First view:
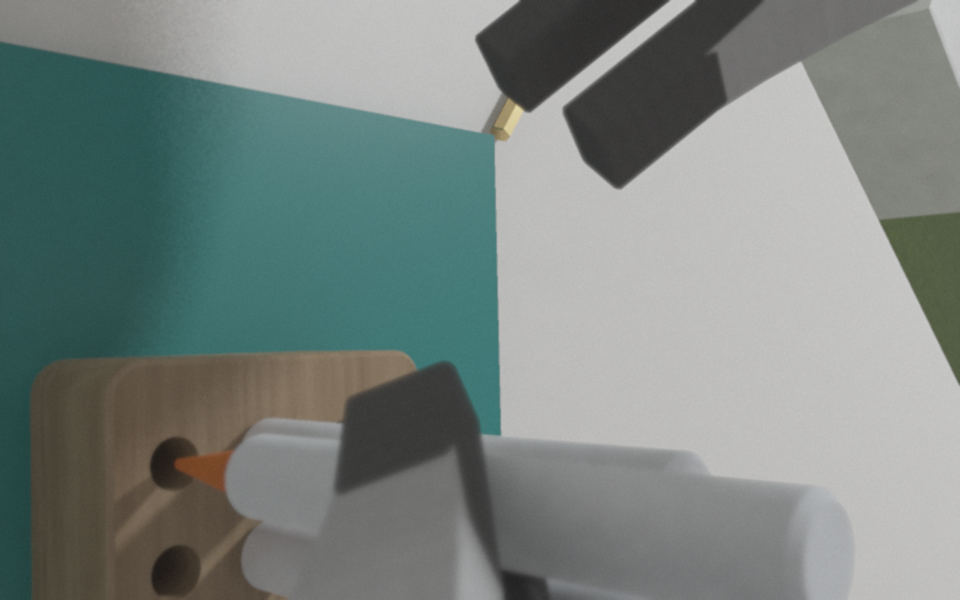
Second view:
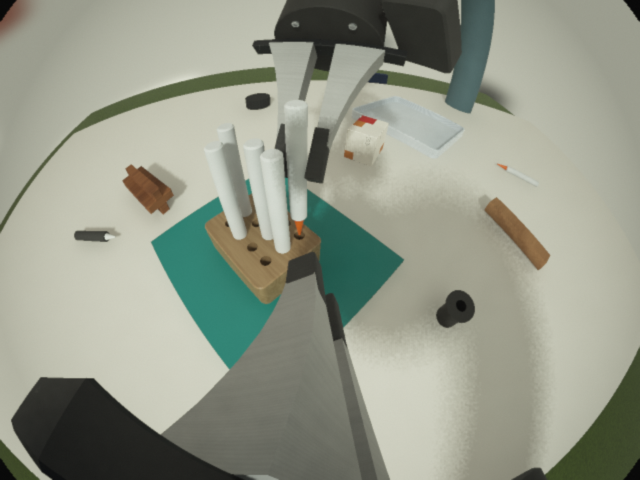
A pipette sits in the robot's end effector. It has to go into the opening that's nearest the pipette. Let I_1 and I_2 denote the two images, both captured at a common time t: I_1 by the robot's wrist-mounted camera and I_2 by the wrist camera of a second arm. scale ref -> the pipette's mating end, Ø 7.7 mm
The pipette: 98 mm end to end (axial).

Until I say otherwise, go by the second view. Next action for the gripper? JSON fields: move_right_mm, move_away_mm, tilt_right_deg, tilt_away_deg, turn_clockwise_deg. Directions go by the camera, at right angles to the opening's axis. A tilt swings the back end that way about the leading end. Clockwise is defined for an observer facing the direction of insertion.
{"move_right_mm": -0.1, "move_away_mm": 0.0, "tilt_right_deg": 0, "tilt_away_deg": 0, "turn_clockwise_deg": 0}
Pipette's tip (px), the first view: [179, 464]
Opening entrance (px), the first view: [175, 463]
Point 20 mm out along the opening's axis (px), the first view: [250, 475]
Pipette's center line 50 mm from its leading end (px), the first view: [408, 497]
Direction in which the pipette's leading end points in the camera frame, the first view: [-0.72, 0.04, 0.69]
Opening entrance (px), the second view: [299, 235]
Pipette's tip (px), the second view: [299, 234]
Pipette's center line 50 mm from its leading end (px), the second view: [297, 181]
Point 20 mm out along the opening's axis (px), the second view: [298, 217]
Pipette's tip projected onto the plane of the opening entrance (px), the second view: [299, 235]
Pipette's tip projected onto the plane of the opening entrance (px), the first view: [174, 463]
